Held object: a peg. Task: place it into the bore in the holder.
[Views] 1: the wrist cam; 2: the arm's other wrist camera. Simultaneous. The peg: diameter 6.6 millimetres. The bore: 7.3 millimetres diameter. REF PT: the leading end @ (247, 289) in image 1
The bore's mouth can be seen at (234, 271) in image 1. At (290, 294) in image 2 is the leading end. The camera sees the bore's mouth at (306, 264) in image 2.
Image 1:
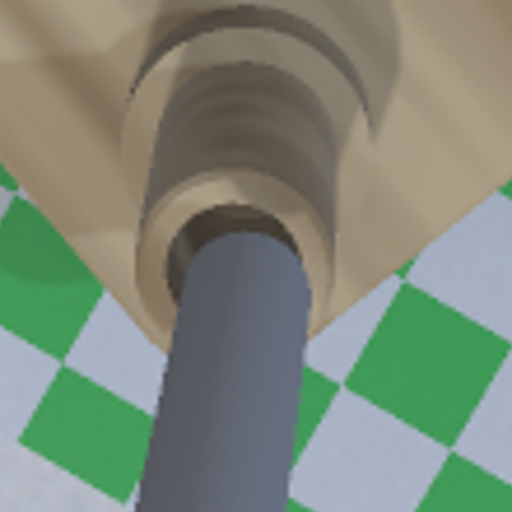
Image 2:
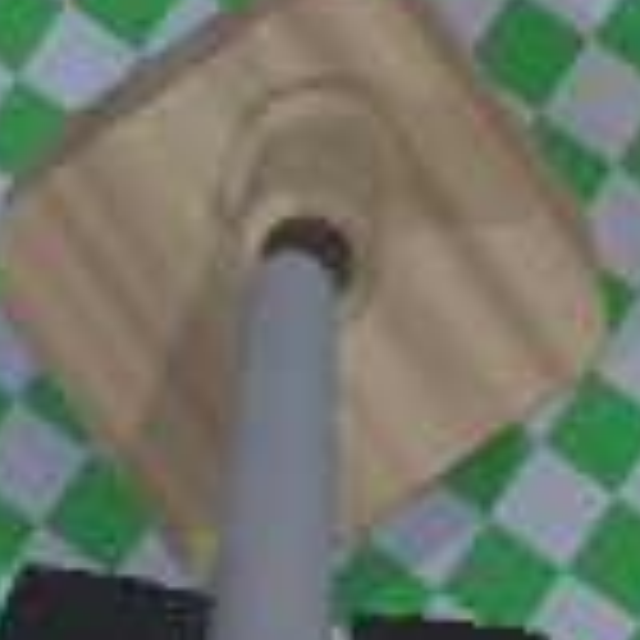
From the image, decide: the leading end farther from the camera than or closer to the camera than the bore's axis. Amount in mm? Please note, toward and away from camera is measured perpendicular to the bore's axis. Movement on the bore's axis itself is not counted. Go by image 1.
closer, 0.8 mm

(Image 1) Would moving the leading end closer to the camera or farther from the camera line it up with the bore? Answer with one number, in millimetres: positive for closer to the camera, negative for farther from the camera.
-0.8

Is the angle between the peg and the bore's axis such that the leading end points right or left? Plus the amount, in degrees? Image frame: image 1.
right, 2°

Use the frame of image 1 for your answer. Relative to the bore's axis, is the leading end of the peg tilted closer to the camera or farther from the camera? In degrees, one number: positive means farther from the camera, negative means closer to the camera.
-1

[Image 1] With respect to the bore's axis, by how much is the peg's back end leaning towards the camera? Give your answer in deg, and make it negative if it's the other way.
-1
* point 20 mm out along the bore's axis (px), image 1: (218, 430)
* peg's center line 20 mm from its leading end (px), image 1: (218, 463)
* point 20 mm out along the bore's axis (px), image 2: (290, 374)
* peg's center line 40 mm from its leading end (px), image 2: (274, 553)
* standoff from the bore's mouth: 4.4 mm
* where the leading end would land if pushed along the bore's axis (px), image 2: (293, 272)
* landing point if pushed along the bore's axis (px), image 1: (250, 258)

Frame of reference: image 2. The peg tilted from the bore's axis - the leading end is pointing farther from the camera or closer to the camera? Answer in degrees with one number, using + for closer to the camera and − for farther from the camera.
-1

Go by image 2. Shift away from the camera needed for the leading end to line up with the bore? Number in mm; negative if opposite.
-0.8

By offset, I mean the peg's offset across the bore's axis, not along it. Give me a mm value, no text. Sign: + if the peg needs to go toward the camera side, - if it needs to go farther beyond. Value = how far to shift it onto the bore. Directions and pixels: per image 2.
0.8
